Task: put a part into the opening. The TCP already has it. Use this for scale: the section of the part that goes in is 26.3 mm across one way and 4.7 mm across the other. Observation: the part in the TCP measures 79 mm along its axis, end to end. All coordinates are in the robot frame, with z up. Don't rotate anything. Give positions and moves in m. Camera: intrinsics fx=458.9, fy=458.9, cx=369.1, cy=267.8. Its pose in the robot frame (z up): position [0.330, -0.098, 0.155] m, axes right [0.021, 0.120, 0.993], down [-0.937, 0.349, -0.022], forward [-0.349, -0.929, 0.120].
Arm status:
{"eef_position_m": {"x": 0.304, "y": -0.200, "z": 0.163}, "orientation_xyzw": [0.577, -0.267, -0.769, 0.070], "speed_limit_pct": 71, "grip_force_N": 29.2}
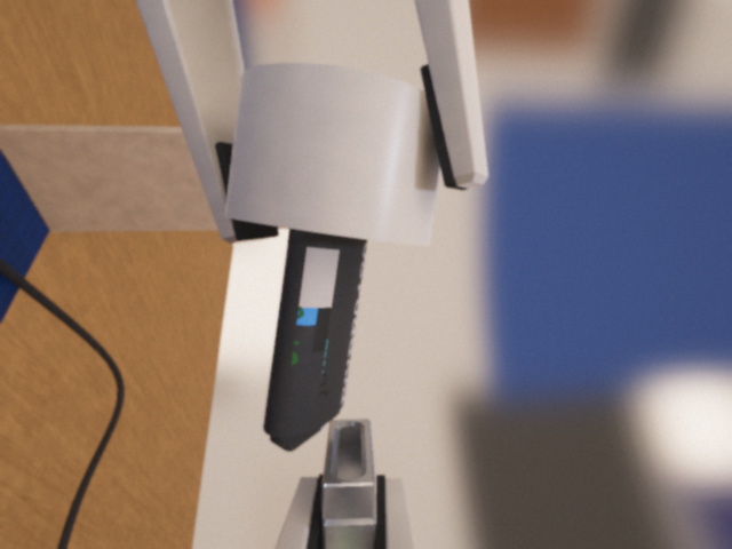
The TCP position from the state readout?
{"x": 0.304, "y": -0.200, "z": 0.163}

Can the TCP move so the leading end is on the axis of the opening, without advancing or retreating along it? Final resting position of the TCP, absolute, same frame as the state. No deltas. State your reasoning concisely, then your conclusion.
Now at {"x": 0.304, "y": -0.200, "z": 0.163}
Move by {"x": 0.001, "y": 0.002, "z": 0.011}
x: 0.304 + 0.001 = 0.305
y: -0.200 + 0.002 = -0.198
z: 0.163 + 0.011 = 0.174
Answer: {"x": 0.305, "y": -0.198, "z": 0.174}
